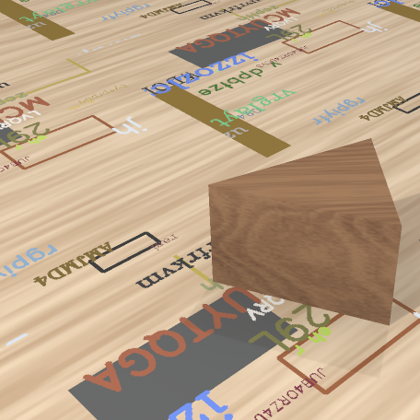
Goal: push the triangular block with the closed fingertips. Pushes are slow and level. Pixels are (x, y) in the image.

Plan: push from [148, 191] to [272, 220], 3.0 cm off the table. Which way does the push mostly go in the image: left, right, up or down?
right

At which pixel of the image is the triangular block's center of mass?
[324, 230]

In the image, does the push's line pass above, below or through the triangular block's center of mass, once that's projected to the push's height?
Below it

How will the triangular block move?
It slides, and turns counterclockwise by about 20° (seen from above).
